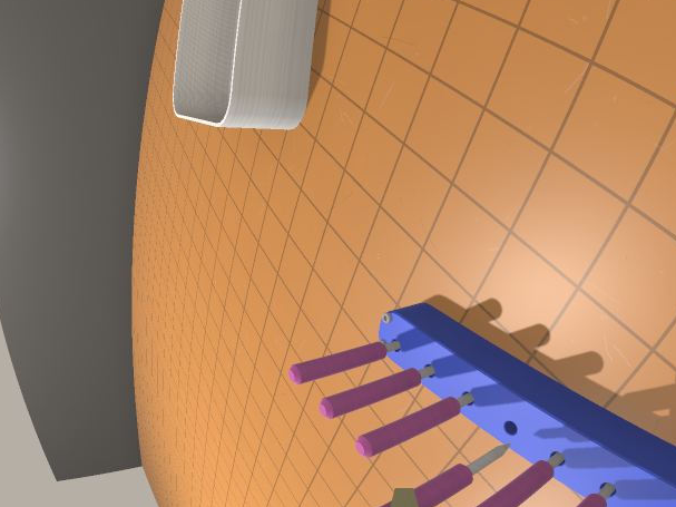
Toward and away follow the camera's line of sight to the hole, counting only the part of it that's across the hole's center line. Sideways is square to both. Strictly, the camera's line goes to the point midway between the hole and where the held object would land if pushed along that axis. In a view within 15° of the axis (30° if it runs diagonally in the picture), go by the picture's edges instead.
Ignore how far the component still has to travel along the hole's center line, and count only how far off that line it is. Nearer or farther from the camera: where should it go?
farther
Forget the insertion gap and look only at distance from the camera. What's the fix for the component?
Move it away from the camera.
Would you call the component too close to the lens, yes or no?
Yes
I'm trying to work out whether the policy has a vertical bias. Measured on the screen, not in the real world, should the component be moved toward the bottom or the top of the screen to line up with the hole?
Top
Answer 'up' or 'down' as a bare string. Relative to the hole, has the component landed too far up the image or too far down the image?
down
